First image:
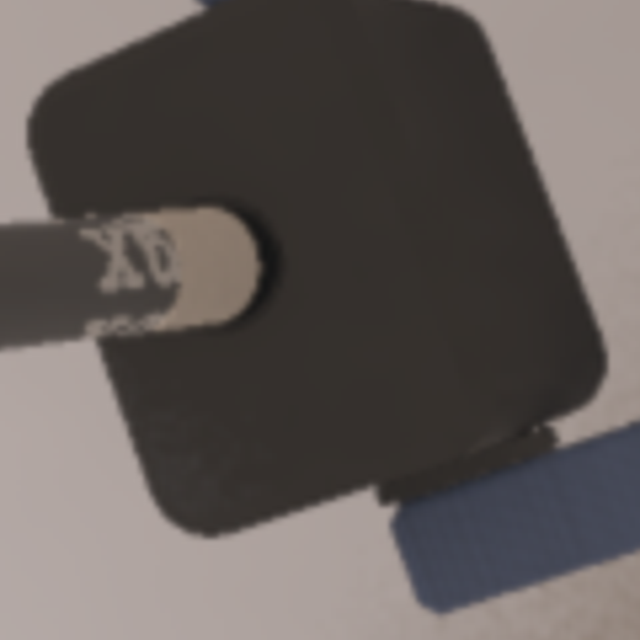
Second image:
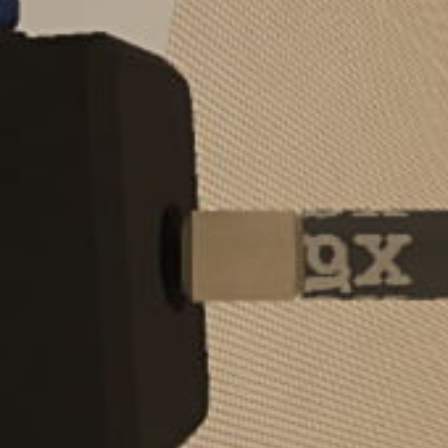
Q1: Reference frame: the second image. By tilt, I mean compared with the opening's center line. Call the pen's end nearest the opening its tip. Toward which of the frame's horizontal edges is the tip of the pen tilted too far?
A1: Toward the top edge

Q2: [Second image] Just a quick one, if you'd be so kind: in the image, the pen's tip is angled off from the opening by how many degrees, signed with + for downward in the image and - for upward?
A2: -3°

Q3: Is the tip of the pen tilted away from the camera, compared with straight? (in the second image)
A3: No

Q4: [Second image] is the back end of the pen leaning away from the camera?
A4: yes

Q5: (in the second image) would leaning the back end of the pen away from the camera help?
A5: no
